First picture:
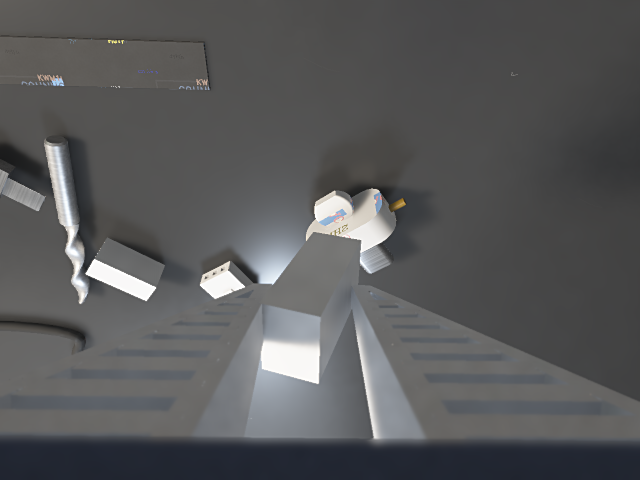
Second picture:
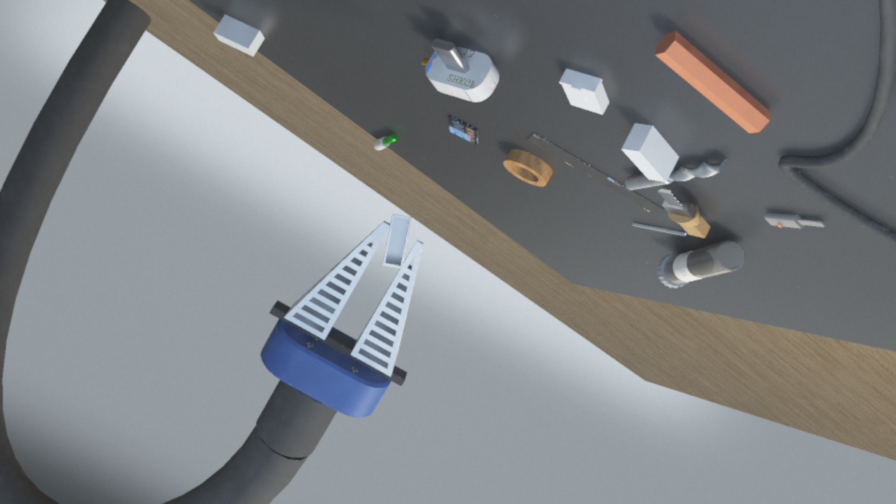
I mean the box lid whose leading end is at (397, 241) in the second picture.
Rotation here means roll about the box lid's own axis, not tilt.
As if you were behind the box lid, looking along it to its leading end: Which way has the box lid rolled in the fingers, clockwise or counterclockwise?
clockwise
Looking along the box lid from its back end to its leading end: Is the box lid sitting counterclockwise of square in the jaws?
no
